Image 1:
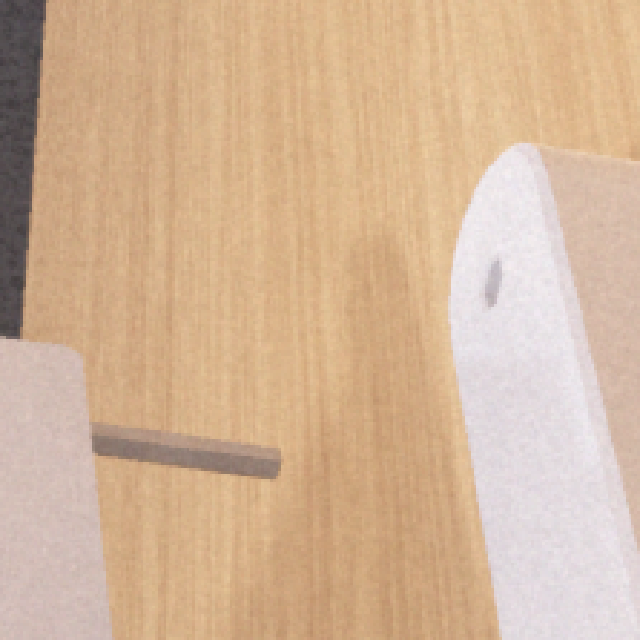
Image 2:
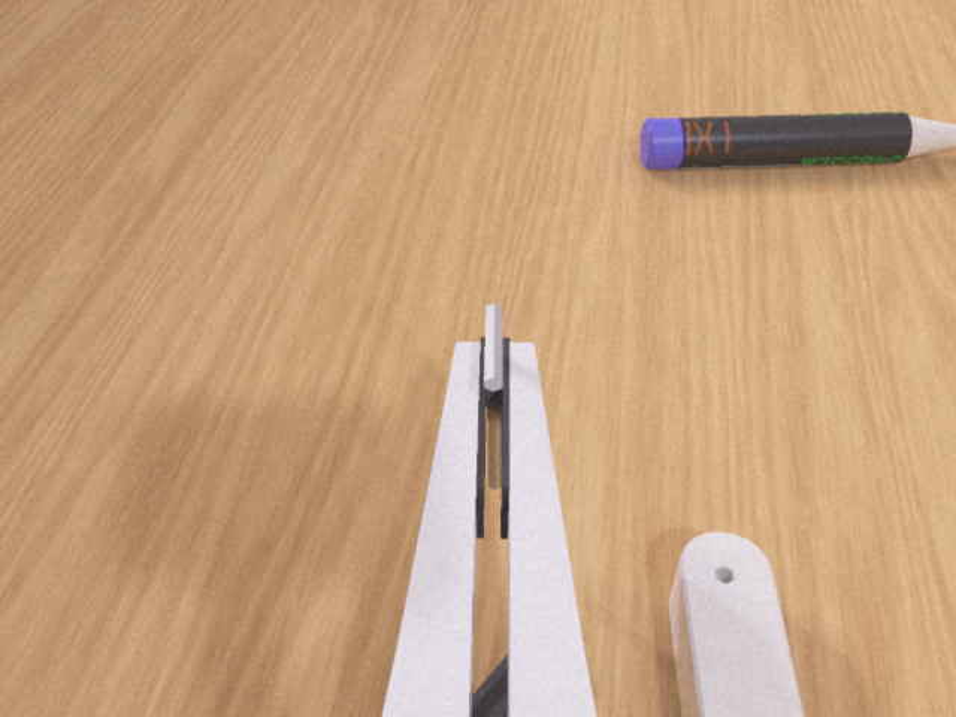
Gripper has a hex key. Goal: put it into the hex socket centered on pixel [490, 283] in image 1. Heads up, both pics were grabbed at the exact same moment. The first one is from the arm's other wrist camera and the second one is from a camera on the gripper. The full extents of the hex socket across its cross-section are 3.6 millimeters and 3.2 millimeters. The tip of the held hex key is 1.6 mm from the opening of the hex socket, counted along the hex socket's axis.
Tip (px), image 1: [278, 464]
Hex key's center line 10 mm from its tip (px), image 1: [168, 448]
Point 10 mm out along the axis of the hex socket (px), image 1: [344, 259]
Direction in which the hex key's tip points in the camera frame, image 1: [0.99, 0.14, 0.06]
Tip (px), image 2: [495, 483]
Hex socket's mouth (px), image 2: [725, 574]
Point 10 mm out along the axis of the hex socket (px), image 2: [735, 541]
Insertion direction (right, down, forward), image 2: [0.00, 0.71, 0.70]
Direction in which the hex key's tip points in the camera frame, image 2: [0.02, 0.71, 0.70]
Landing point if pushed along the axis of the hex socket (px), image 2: [495, 489]
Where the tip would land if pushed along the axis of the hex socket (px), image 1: [295, 467]

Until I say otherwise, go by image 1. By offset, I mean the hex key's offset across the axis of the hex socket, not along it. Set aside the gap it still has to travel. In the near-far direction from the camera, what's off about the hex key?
It's too far from the camera.

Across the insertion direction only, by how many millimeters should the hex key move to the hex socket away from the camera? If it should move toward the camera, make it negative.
-41.3 mm

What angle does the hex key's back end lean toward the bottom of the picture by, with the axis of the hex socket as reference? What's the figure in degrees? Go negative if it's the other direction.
+1

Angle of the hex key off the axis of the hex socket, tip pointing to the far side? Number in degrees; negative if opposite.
-1
